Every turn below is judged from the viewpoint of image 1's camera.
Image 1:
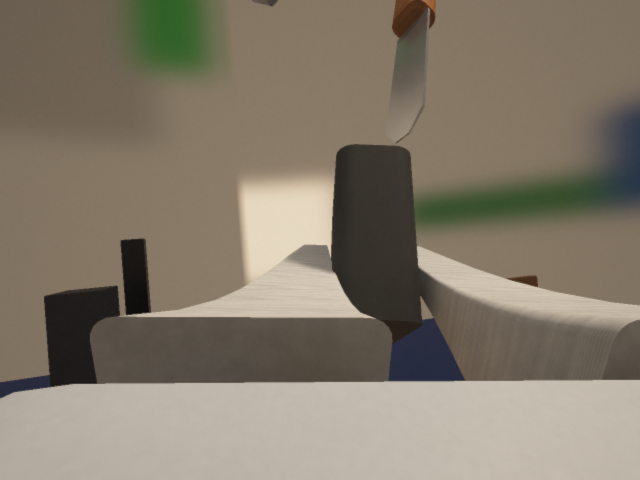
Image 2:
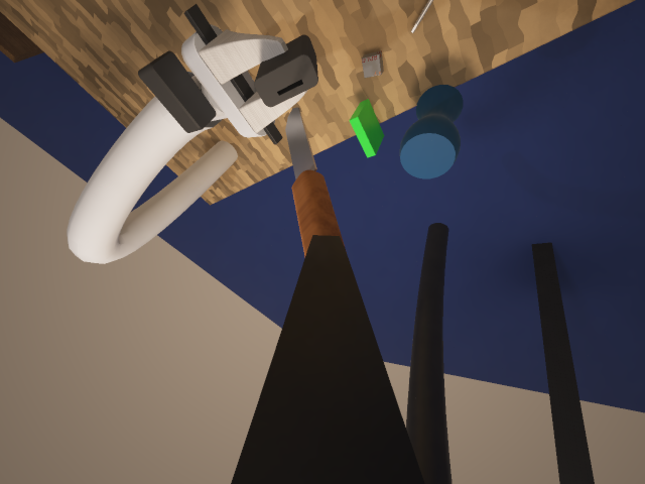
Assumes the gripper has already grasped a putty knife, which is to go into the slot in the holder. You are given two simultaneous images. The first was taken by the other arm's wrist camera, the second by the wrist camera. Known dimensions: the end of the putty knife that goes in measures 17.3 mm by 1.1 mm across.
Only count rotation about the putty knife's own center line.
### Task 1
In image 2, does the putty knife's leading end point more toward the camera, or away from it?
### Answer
away

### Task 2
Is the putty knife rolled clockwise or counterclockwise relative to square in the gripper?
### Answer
counterclockwise
